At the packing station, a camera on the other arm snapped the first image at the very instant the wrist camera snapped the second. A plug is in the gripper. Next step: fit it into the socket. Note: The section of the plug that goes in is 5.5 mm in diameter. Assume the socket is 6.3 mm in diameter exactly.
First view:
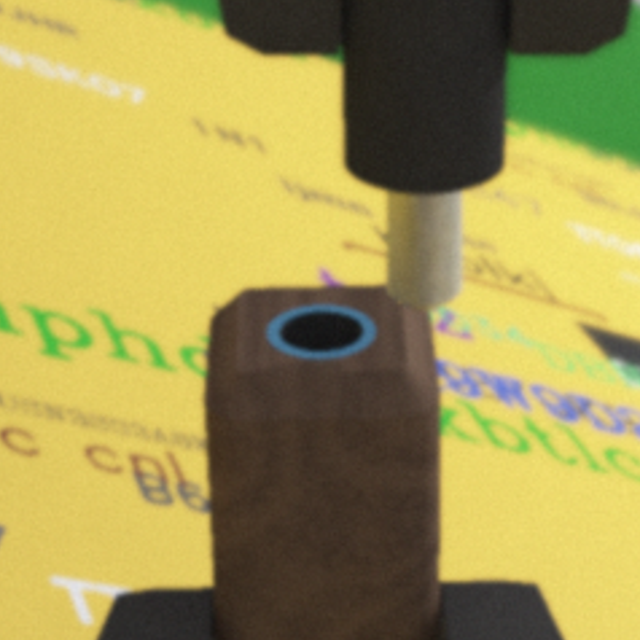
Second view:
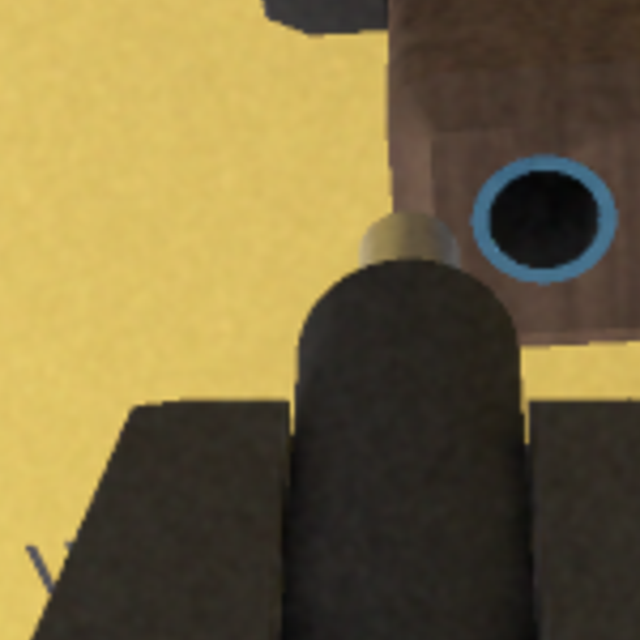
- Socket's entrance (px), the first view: (321, 331)
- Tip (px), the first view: (424, 297)
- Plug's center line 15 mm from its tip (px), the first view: (424, 108)
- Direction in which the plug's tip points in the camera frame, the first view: [0.02, 0.91, 0.41]
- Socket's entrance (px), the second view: (544, 219)
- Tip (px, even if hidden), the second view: (408, 247)
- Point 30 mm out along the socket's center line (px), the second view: (570, 540)
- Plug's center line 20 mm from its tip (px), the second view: (408, 455)
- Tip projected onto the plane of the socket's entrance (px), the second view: (408, 222)
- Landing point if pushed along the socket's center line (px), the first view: (424, 331)
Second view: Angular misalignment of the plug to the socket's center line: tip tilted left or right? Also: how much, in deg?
0 degrees
